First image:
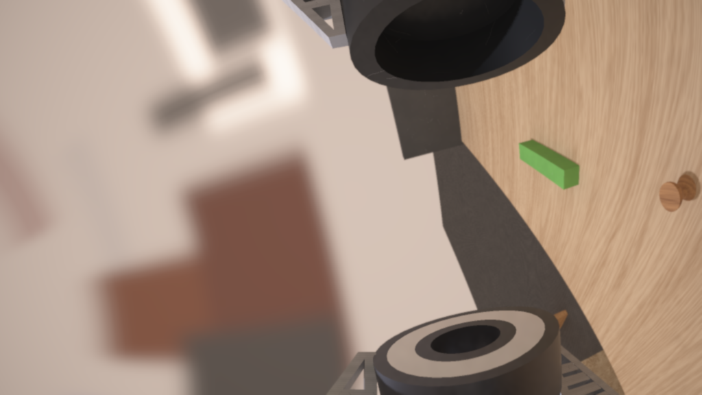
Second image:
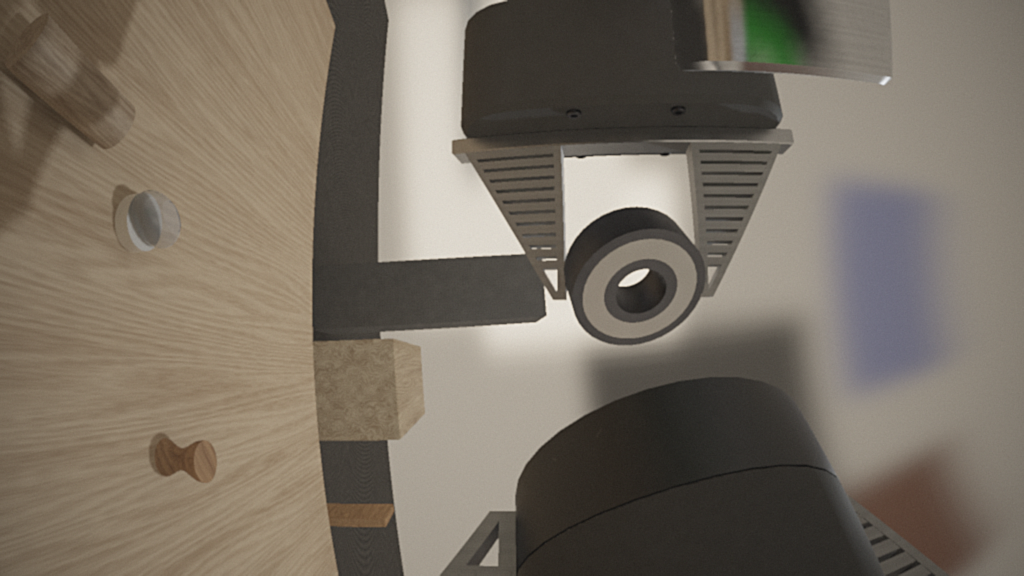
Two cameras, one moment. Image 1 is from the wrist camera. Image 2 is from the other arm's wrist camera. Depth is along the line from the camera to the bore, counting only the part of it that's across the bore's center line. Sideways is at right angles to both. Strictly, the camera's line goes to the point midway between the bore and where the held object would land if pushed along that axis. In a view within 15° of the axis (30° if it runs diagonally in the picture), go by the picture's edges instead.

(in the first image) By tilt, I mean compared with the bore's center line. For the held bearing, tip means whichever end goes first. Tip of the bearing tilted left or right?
Left
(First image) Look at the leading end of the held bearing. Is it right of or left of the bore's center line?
Left
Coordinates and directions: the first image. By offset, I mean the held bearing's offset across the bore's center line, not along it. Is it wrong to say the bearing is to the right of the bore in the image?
Yes
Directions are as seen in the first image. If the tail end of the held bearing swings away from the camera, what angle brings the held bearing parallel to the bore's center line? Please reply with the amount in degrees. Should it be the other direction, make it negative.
2
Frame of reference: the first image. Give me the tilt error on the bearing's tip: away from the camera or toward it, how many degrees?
Away from the camera, 2°
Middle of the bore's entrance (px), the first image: [461, 44]
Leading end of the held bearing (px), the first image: [465, 338]
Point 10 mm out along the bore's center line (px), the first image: [472, 78]
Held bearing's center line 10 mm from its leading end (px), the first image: [470, 373]
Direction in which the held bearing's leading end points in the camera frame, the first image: [-0.20, -0.97, 0.15]
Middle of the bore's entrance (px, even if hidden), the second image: [666, 486]
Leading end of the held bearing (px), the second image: [641, 292]
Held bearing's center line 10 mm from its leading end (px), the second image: [632, 275]
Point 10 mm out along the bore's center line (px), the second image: [655, 446]
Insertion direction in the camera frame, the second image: [0.00, 0.52, -0.85]
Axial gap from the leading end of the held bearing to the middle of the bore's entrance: 71.2 mm
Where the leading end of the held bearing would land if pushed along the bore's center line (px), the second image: [718, 482]
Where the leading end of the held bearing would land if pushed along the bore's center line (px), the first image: [418, 50]
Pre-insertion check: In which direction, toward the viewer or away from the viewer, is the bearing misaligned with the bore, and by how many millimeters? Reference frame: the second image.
Away from the viewer, 5.8 mm
